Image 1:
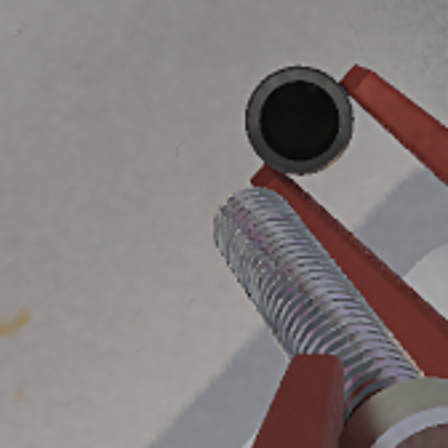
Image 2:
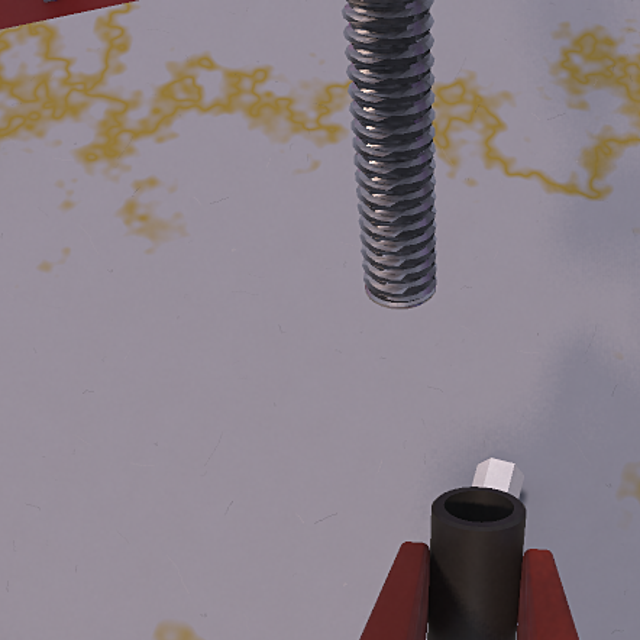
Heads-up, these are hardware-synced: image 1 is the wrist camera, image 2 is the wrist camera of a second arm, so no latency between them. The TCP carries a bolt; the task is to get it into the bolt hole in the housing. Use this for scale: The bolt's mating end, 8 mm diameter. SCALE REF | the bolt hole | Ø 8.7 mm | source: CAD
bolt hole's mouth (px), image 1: [299, 120]
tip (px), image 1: [252, 225]
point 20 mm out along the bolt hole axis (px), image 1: [298, 123]
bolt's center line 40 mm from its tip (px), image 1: [376, 400]
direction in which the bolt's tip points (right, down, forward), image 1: [-0.31, -0.37, 0.88]
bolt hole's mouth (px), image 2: [479, 506]
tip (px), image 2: [400, 289]
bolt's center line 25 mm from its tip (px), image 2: [389, 50]
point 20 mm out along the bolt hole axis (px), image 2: [488, 349]
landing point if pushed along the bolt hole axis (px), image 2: [398, 513]
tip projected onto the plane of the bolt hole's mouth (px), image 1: [260, 207]
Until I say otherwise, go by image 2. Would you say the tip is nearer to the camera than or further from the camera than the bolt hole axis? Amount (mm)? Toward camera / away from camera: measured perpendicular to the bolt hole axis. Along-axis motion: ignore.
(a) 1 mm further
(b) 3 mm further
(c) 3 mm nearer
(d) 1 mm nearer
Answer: c
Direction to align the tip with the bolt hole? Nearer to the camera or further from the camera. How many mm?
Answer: further, 3 mm
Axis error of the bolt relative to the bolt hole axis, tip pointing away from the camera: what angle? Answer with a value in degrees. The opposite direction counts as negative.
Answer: 21
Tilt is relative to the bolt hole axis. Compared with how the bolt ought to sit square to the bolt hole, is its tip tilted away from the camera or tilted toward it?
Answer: Away from the camera
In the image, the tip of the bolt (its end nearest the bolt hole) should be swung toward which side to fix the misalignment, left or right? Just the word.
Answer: left
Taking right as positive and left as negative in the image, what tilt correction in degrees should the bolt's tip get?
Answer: -2°
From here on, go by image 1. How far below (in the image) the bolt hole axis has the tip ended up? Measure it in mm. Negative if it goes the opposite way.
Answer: 9
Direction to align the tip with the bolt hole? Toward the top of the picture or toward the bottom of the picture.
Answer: up
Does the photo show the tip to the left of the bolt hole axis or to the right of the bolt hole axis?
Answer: left
